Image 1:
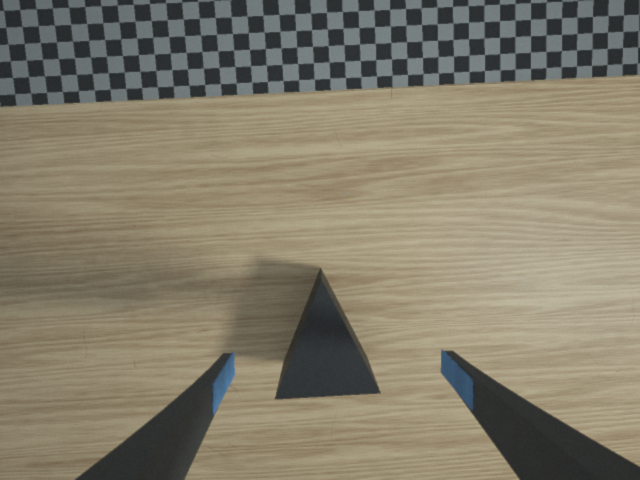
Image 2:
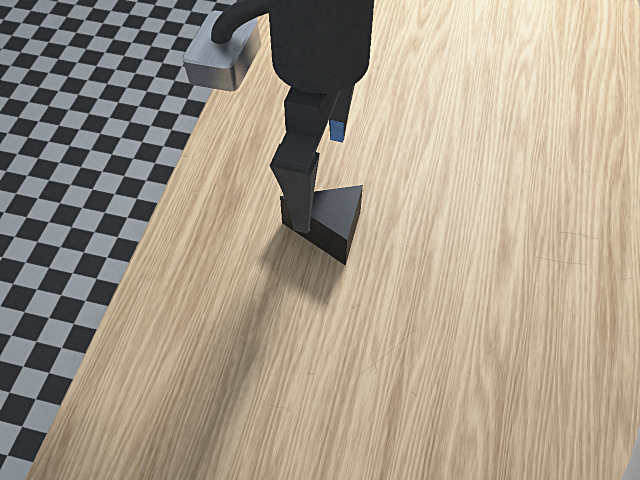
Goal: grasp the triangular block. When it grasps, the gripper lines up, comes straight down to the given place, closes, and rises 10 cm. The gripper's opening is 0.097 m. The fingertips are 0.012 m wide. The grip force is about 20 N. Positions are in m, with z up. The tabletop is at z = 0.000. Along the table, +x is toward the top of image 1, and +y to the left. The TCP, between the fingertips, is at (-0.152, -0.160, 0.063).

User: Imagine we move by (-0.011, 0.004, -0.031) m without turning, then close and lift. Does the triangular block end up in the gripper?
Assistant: Yes.

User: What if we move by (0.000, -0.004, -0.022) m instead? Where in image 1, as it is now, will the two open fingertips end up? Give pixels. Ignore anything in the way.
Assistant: (254, 341) and (428, 339)

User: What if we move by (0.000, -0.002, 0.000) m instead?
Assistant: (238, 363) and (444, 360)

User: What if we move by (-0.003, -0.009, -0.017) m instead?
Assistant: (261, 351) and (441, 349)
